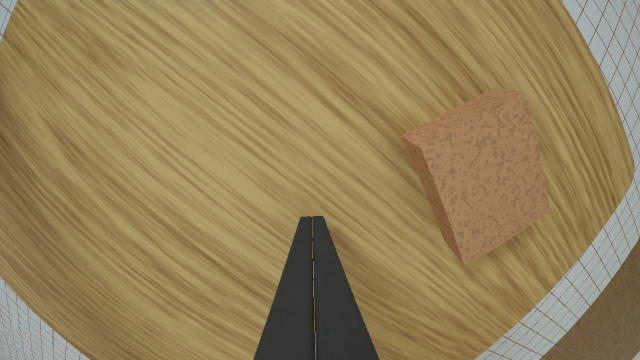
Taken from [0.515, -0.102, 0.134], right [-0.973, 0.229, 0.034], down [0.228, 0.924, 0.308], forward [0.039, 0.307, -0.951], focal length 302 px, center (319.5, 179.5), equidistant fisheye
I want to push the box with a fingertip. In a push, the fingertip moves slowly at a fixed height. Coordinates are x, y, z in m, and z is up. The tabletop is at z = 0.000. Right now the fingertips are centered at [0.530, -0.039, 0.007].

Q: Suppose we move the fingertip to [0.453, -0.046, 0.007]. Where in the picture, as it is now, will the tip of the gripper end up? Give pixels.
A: [461, 177]

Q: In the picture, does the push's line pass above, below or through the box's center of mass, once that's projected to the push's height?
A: Through it

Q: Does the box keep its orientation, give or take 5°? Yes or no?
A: Yes
